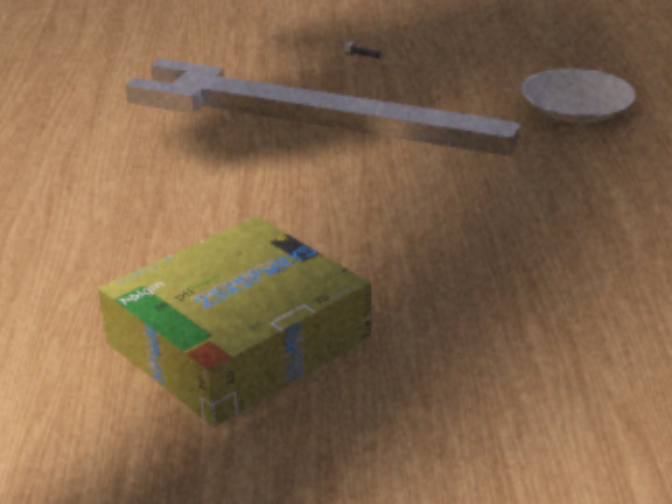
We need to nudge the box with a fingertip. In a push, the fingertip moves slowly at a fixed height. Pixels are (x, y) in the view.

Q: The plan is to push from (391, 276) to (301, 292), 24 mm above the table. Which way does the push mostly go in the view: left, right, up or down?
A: left

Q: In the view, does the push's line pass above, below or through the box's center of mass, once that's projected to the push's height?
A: Through it

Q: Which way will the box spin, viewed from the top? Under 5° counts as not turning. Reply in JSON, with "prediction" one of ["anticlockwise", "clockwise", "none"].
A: {"prediction": "none"}
